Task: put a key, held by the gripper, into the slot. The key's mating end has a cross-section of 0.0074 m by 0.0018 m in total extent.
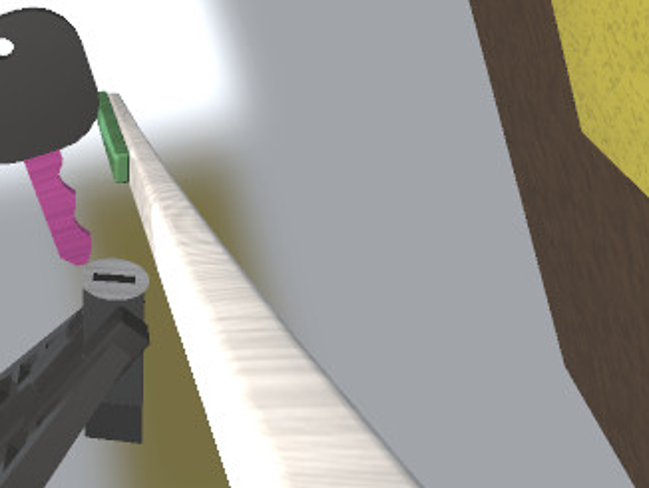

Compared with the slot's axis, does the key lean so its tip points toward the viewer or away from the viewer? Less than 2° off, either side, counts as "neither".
Away

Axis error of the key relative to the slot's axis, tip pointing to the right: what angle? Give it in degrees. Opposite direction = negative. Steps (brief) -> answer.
Tip at (82, 261)
30 mm back along its center line: (34, 132)
If it were straight, that would be at (79, 122)
The difference has a component of 45.3 px to the left
At about 5.33 px/mm, that's 45.3 / 5.33 = 8.5 mm
Its back end leans asin(8.5 / 30) = 16° that way, so its tip points to the right
=> 16

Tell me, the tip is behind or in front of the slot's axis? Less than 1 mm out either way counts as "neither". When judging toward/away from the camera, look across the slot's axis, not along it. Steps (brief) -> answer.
Tip at (82, 261), slot at (113, 278)
Gap along the axis ≈ 0.5 mm
Pushed straight in, it lands at (82, 264)
Its miss has a component of 13.2 px away from the viewer
Scale that way ≈ 3.0 px/mm
Offset = 13.2 / 3.0 = 4.4 mm
=> Behind

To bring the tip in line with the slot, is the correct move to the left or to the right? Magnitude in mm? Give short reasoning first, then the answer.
Tip at (82, 261), slot at (113, 278)
Gap along the axis ≈ 0.5 mm
Pushed straight in, it lands at (82, 264)
Its miss has a component of 31.7 px to the left
Scale that way ≈ 5.12 px/mm
Offset = 31.7 / 5.12 = 6.2 mm
=> 6.2 mm right

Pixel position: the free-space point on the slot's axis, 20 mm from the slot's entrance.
(113, 185)
